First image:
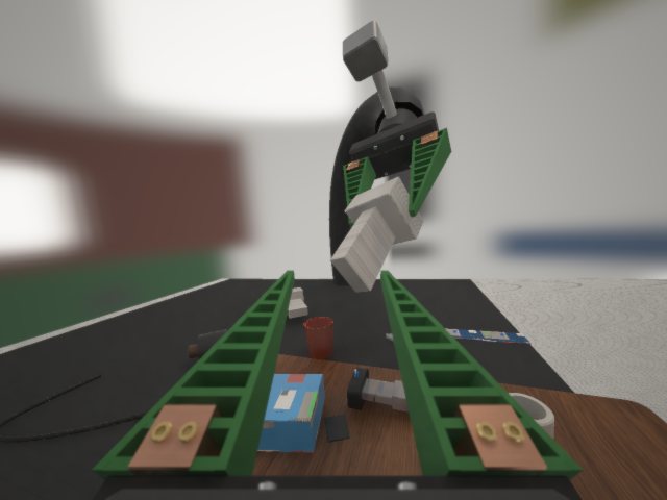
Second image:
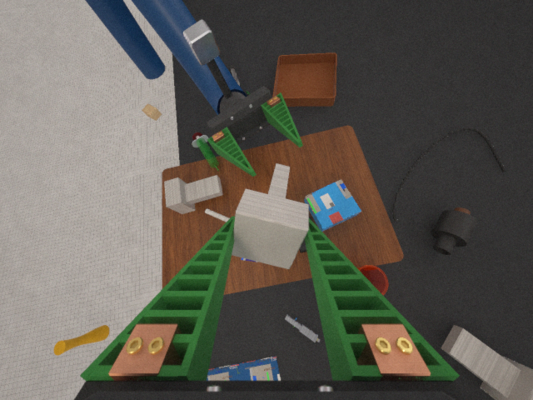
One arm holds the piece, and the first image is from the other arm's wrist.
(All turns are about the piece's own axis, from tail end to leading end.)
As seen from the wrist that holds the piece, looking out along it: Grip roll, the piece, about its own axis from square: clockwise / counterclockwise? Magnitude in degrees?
Clockwise, 11.1°
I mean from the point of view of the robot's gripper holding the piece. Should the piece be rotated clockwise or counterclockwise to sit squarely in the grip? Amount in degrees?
Counterclockwise, 11.1°
